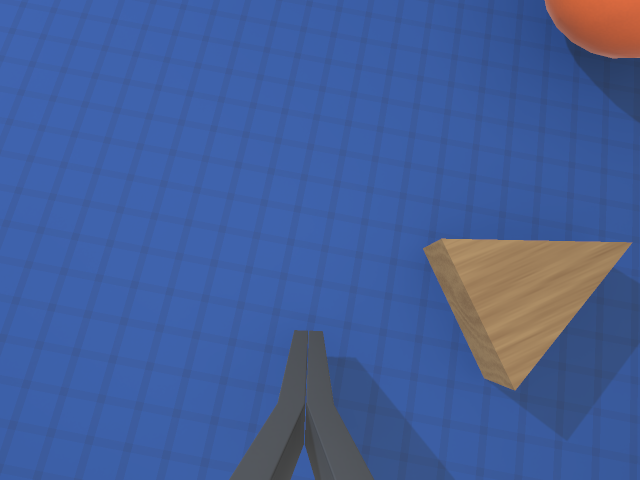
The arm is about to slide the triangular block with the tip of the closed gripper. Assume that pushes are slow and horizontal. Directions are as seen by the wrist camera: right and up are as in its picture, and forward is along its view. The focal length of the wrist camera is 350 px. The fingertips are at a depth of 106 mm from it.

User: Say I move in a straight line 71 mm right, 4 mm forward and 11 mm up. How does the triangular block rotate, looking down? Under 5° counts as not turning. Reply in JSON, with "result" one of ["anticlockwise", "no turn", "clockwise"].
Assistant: {"result": "anticlockwise"}
